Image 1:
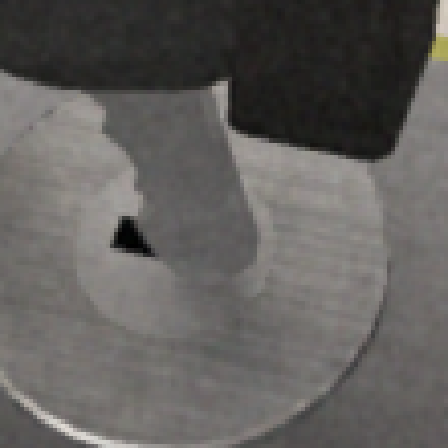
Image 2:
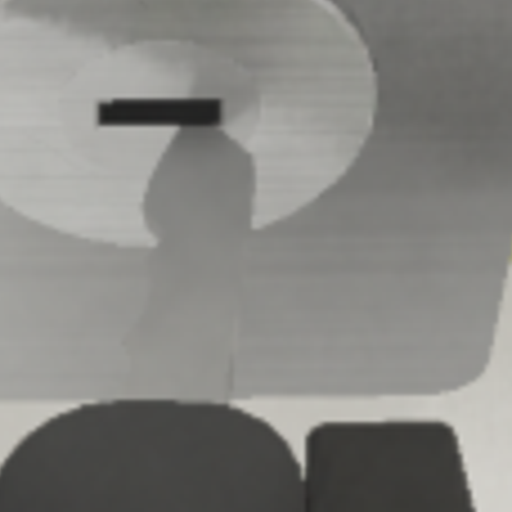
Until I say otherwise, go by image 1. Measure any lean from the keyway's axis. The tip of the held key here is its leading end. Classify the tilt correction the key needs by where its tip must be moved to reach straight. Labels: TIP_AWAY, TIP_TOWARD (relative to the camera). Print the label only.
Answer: TIP_AWAY

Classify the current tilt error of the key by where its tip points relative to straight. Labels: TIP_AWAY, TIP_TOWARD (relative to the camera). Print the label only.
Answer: TIP_TOWARD

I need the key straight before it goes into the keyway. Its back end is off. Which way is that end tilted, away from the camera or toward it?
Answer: Away from the camera.

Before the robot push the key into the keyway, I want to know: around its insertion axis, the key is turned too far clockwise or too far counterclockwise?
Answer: Too far counterclockwise

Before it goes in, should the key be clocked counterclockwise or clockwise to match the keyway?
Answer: clockwise

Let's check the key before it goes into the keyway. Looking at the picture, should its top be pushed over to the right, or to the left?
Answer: Right

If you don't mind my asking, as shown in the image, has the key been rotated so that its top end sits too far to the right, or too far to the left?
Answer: Its top end sits 7° too far to the left.

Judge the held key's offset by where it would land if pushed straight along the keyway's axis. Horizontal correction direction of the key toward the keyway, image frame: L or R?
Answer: L

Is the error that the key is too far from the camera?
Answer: No

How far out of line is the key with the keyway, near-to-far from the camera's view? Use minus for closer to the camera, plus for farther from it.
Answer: -3 mm
